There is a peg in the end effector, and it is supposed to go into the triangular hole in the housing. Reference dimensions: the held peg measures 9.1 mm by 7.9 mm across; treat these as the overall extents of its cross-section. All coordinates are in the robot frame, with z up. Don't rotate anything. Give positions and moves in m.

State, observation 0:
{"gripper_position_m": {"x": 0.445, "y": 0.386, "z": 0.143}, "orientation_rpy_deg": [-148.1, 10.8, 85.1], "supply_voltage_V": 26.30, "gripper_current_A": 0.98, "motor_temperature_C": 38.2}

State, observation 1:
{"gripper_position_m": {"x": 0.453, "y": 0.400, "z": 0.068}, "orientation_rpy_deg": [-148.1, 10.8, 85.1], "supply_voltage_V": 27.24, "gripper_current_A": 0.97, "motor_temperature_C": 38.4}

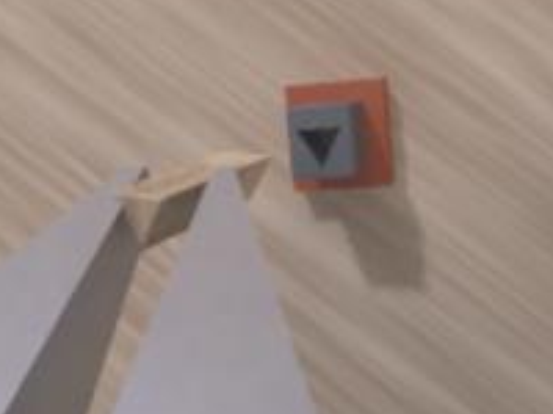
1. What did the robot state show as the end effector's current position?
{"x": 0.453, "y": 0.400, "z": 0.068}

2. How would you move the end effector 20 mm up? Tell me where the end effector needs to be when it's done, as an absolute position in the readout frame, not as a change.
{"x": 0.453, "y": 0.400, "z": 0.088}

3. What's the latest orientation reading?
[-148.1, 10.8, 85.1]
